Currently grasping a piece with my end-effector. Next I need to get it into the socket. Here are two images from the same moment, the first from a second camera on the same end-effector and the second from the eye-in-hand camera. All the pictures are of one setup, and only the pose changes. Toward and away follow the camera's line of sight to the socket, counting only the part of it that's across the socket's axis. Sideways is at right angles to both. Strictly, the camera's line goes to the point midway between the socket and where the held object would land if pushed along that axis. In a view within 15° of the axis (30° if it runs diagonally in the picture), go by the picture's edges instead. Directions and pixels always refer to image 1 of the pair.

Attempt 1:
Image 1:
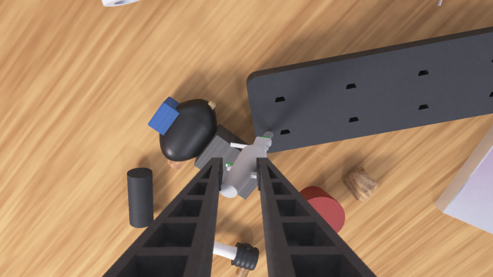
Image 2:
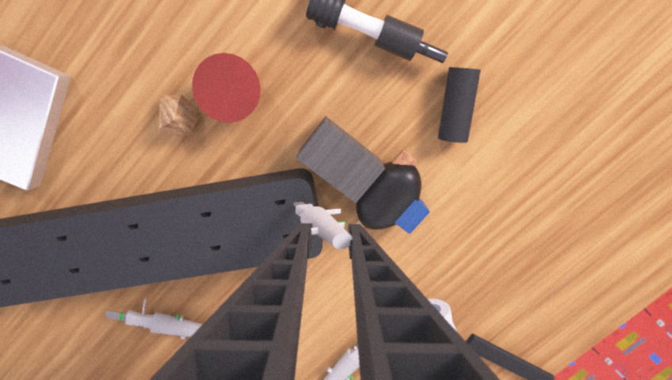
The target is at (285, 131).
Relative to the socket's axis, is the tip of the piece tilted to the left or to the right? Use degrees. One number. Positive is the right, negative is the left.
+21

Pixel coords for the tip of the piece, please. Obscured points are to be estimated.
(270, 132)

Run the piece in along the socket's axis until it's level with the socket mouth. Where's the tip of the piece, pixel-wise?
(269, 131)

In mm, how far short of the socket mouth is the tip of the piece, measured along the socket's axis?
0.7 mm

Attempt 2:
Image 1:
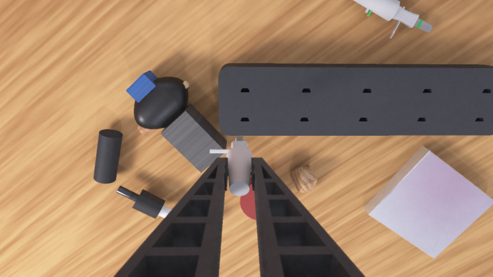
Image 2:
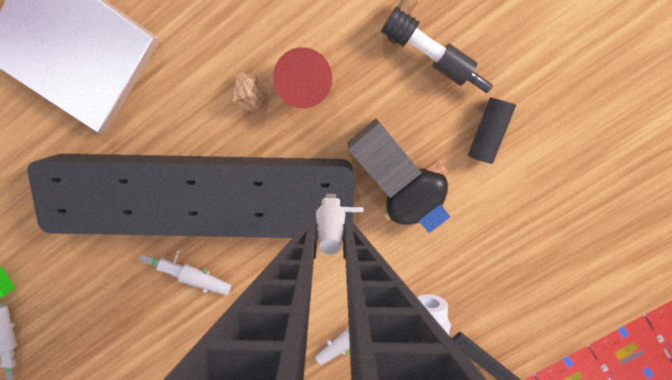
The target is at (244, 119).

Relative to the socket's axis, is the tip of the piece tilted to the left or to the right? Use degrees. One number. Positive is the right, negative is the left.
0

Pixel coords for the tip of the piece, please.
(239, 137)

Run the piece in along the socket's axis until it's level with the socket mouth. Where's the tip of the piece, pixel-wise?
(239, 123)

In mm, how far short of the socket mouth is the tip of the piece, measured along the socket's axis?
24.0 mm

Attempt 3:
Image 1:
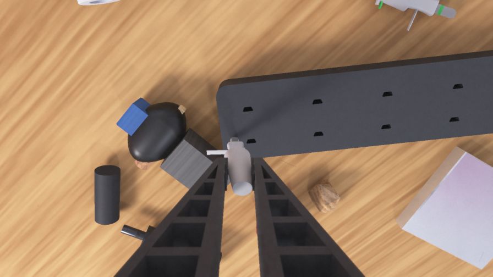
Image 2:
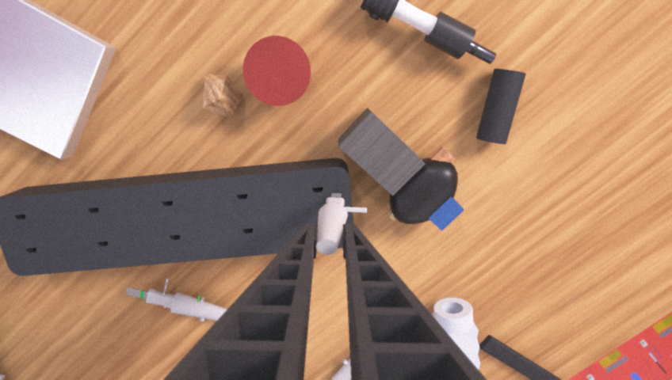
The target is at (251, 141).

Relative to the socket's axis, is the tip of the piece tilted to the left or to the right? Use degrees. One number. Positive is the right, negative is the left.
-4

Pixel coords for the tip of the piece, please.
(234, 138)

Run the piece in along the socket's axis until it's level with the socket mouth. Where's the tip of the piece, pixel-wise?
(234, 137)

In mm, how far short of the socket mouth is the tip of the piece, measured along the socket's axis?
0.4 mm

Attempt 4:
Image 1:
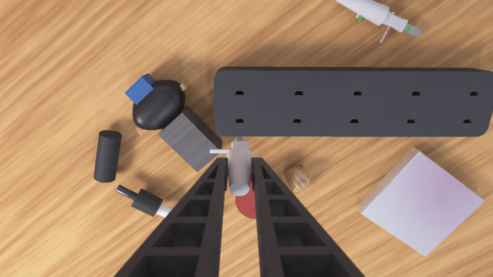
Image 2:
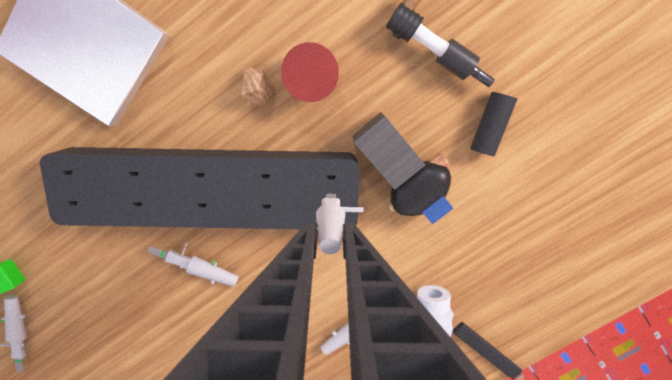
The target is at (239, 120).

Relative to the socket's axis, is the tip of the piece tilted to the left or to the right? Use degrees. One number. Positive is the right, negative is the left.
0

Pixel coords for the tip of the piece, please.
(239, 137)

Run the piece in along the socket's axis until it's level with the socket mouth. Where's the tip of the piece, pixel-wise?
(239, 120)

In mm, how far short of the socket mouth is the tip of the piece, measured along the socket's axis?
29.9 mm

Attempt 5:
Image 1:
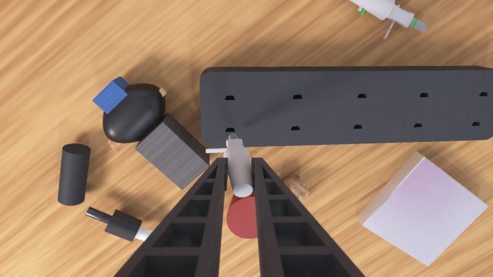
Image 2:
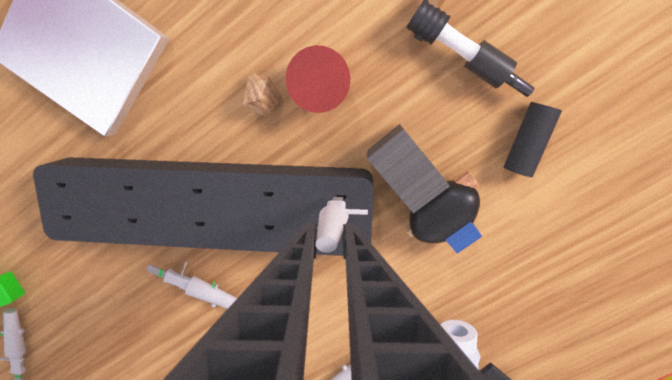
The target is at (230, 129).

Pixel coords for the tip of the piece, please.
(232, 134)

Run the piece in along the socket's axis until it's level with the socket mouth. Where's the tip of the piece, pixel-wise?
(232, 131)

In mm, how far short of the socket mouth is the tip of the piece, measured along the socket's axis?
4.5 mm

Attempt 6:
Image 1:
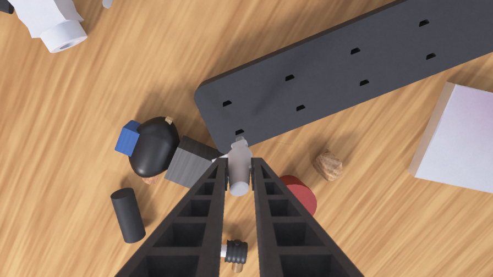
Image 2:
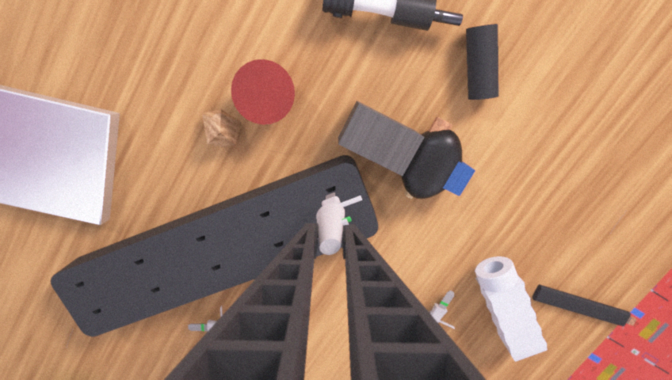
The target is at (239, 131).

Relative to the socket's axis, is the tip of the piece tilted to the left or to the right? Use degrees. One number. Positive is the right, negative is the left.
0

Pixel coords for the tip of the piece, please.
(239, 137)

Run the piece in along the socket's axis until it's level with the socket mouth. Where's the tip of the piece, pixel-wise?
(239, 132)

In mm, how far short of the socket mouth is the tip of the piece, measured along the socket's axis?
8.5 mm
